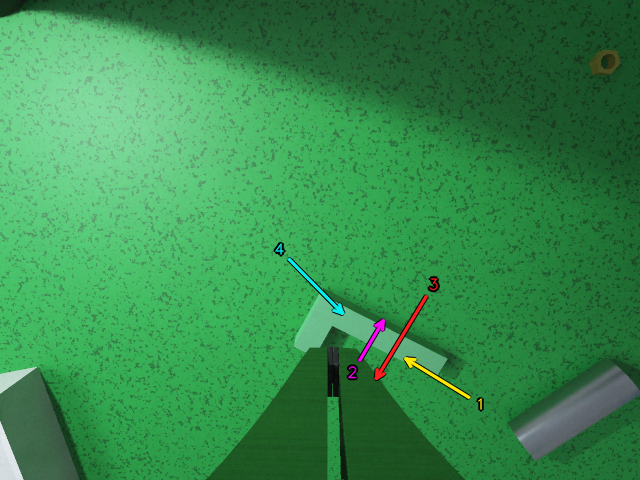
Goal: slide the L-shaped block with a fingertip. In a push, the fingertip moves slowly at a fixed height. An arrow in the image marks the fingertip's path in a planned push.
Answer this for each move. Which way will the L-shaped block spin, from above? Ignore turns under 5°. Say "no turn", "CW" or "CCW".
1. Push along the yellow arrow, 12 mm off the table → no turn
